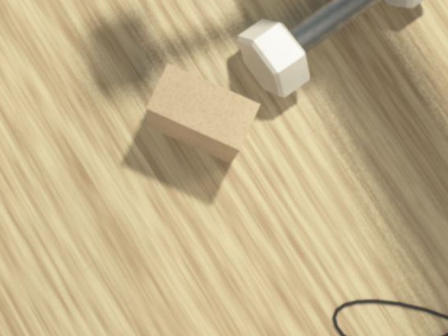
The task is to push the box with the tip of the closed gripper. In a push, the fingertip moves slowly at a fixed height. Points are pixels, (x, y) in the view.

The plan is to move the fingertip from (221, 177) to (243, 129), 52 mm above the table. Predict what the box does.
It slides, and turns counterclockwise by about 30° (seen from above).
